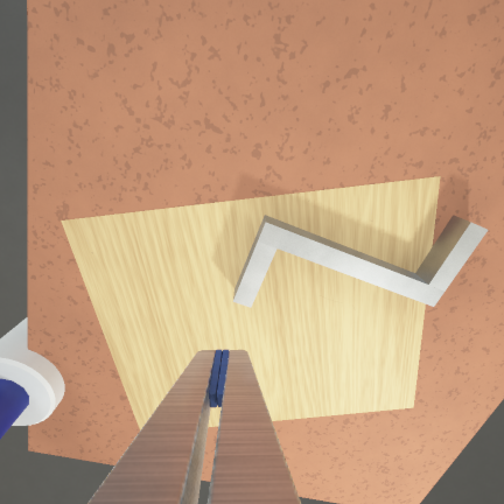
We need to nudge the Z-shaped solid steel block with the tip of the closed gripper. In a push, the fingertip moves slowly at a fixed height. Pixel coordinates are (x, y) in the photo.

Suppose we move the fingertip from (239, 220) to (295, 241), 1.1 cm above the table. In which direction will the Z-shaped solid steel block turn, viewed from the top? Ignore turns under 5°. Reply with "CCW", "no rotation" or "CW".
no rotation
